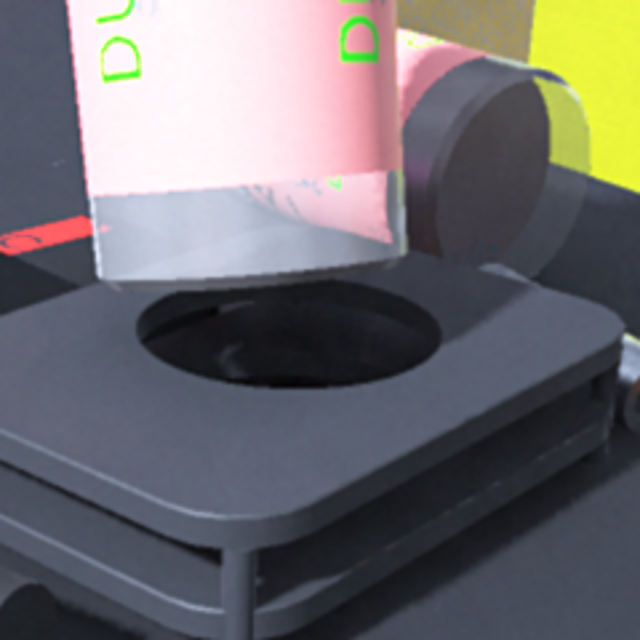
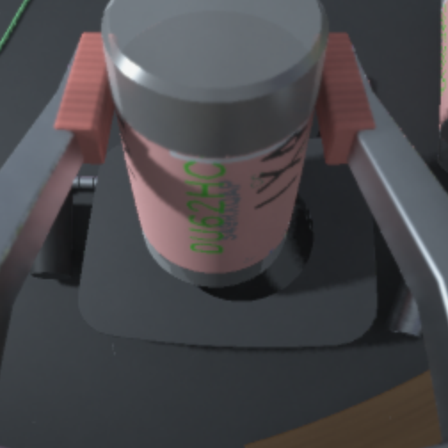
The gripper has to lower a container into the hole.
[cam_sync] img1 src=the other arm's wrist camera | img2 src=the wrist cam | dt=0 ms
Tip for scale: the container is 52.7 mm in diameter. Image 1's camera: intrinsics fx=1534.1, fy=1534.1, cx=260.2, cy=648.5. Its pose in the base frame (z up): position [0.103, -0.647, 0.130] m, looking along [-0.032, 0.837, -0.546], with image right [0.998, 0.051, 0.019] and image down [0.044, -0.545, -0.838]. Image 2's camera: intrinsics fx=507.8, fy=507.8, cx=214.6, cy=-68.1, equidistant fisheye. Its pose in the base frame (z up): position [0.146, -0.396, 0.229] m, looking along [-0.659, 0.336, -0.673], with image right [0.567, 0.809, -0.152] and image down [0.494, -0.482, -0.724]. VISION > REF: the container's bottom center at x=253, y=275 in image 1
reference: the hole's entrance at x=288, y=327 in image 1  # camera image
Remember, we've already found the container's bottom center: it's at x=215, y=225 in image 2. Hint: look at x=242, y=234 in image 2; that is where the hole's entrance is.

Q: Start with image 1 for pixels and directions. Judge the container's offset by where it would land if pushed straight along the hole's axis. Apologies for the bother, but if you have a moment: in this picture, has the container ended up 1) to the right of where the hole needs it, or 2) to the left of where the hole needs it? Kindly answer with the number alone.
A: 2

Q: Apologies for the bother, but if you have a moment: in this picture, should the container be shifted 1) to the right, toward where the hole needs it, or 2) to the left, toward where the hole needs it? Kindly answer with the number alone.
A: 1

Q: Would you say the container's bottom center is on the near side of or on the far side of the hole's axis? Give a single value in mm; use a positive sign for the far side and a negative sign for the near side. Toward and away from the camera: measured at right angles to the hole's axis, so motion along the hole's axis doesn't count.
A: -6

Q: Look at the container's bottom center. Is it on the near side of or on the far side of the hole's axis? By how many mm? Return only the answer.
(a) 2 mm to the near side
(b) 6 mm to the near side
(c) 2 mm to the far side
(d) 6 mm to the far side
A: b

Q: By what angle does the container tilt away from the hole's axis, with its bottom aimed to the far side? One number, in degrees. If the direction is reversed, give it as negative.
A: -15

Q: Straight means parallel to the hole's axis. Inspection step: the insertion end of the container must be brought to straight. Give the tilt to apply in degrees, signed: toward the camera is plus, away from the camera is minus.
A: -15°

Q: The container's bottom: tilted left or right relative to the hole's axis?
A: Right

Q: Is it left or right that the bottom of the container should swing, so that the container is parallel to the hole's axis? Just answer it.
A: Left

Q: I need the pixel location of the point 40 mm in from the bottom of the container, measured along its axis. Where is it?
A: x=233, y=24

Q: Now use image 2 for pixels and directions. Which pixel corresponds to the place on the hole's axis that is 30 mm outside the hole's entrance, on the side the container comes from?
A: x=233, y=215

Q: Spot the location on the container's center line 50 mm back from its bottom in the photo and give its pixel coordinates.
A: x=215, y=149

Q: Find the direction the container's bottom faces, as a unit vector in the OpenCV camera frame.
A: [0.00, 0.87, 0.49]

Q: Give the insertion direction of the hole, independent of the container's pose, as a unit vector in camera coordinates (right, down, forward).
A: [0.15, 0.72, 0.67]

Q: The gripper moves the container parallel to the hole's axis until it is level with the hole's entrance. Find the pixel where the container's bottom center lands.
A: x=219, y=232

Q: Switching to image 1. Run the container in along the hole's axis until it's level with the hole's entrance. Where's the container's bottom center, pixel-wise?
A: x=252, y=340
